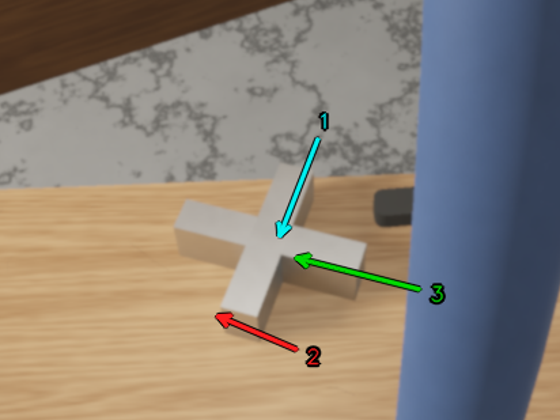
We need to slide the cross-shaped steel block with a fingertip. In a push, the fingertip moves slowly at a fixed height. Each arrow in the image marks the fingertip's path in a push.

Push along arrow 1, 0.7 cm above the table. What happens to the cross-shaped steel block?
It slides along with almost no turn.
